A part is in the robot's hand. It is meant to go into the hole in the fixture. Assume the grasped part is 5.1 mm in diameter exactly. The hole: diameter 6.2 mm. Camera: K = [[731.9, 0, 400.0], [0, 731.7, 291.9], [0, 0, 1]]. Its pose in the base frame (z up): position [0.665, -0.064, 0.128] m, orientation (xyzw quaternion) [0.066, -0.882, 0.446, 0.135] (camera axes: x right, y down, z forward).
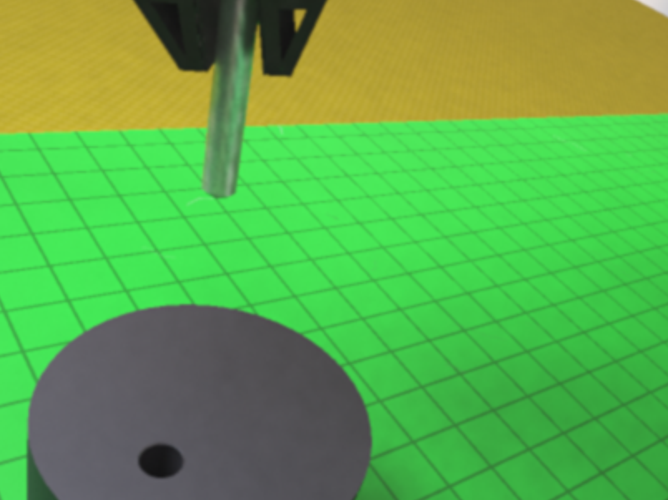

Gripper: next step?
Swing the part's top 3 deg right and 7 deg toward the camera, pivoting on its tip. Shift the part 1 mm left and 24 mm toward the camera. Then push it straight in.

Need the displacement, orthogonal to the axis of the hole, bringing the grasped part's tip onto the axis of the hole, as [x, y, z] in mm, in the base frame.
[-1.4, 24.1, 0.0]

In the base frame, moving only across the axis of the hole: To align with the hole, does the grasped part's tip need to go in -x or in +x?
-x

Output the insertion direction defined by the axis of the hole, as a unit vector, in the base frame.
[0.00, 0.00, -1.00]

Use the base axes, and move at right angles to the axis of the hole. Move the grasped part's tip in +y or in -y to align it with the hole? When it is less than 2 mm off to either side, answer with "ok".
+y

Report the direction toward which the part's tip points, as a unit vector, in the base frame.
[-0.07, 0.12, -0.99]

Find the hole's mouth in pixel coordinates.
(161, 459)

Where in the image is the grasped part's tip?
(218, 193)

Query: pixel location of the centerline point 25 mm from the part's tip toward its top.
(238, 19)

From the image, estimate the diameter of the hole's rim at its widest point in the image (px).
44 px

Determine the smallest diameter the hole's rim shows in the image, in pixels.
34 px

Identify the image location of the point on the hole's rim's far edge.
(164, 443)

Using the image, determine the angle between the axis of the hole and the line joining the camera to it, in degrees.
39 deg

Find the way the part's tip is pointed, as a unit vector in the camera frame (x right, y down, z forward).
[-0.22, 0.85, 0.48]

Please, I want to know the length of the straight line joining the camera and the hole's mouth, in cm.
11.5 cm

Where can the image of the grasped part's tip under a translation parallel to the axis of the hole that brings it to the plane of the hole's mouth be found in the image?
(189, 349)

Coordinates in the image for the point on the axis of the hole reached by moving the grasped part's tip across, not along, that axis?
(191, 292)

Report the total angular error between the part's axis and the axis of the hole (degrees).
8 deg
